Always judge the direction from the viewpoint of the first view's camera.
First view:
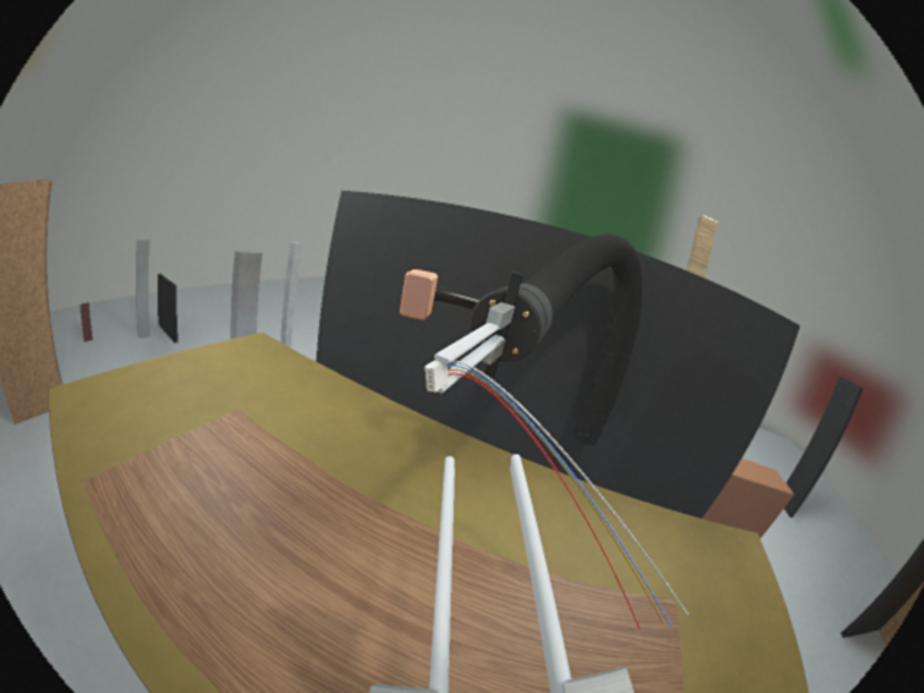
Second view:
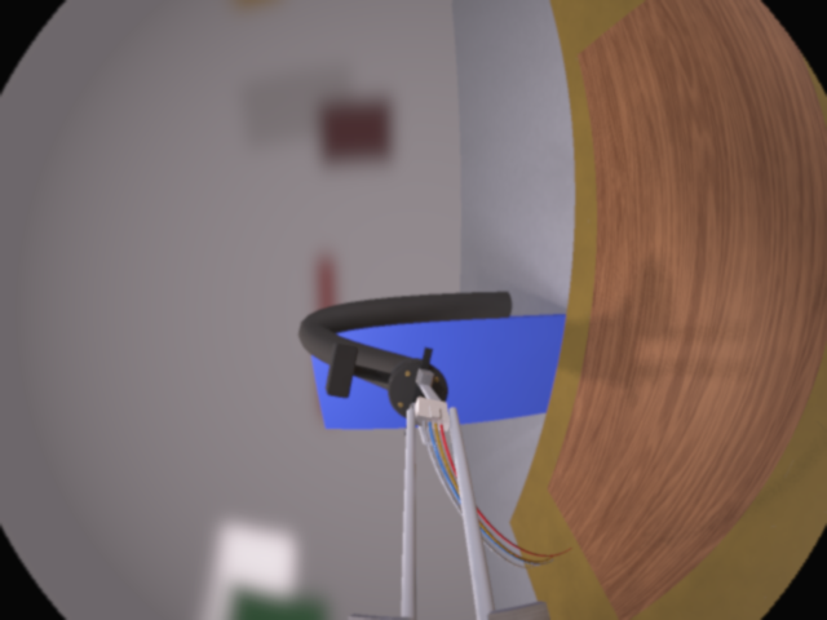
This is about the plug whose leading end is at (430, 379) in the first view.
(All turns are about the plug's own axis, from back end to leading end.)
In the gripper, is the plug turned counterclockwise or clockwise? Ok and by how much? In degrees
Counterclockwise, 17°
